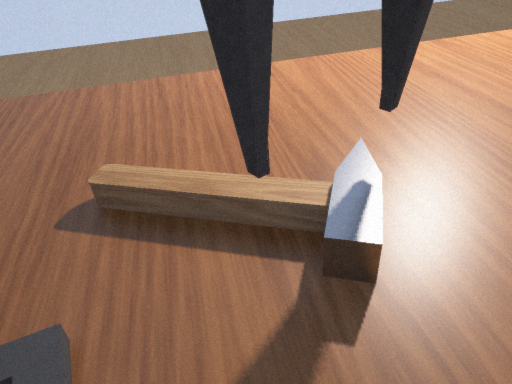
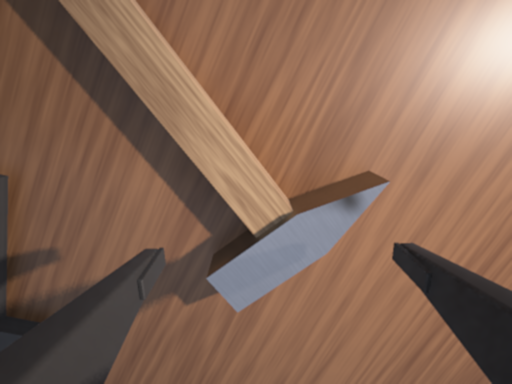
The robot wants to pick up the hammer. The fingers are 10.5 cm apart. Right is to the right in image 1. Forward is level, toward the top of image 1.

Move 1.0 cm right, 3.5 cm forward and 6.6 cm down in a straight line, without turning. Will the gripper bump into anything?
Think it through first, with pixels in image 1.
Path of the gripper's tip: (331, 137) to (332, 192)
Height above the table: 6.4 cm to -0.2 cm
After 5.3 cm, a finger hits the hammer at (272, 200).
Answer: Yes
